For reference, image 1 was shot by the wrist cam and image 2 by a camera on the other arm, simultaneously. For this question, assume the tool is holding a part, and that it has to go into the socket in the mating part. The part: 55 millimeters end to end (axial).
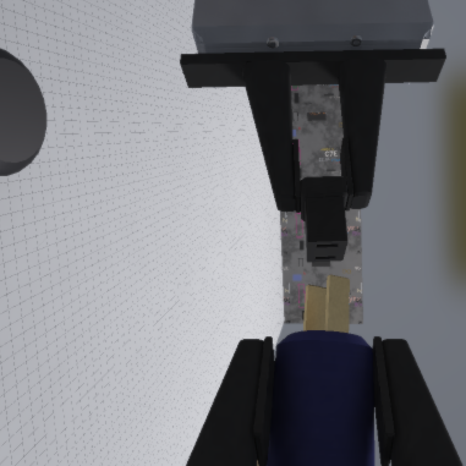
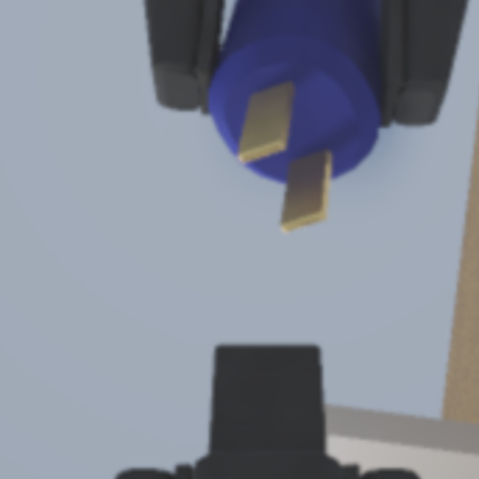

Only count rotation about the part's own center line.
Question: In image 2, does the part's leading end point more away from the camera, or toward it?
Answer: Toward
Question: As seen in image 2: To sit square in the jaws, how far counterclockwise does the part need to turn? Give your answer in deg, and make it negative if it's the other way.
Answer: -29
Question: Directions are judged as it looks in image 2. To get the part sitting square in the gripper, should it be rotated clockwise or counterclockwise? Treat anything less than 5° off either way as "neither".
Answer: Clockwise
